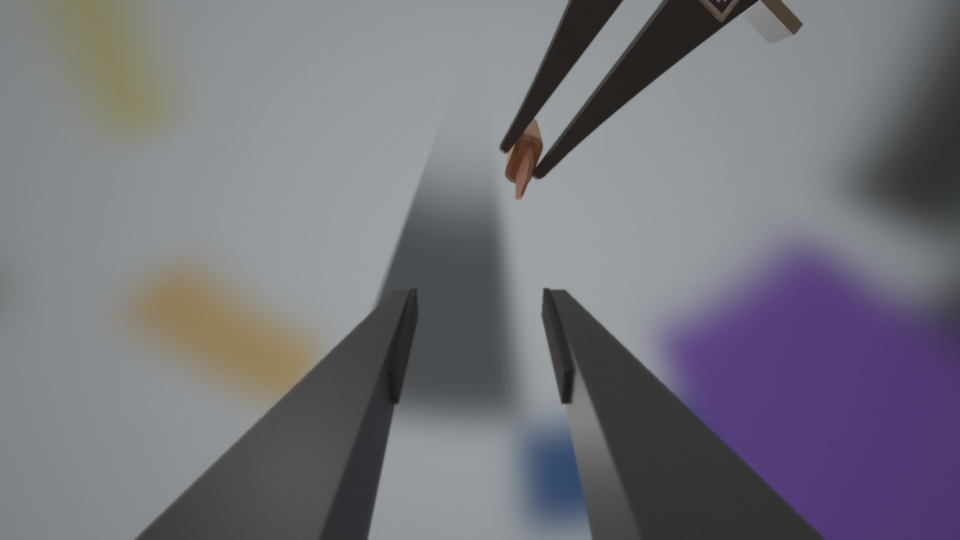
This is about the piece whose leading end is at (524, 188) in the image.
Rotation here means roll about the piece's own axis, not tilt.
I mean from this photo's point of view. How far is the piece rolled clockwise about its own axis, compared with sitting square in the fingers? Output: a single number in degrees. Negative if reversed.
-19

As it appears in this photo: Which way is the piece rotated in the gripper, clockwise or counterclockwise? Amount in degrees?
Counterclockwise, 19°

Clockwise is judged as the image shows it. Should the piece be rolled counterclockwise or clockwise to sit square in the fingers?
Clockwise

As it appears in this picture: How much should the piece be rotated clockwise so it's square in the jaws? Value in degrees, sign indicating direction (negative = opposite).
19
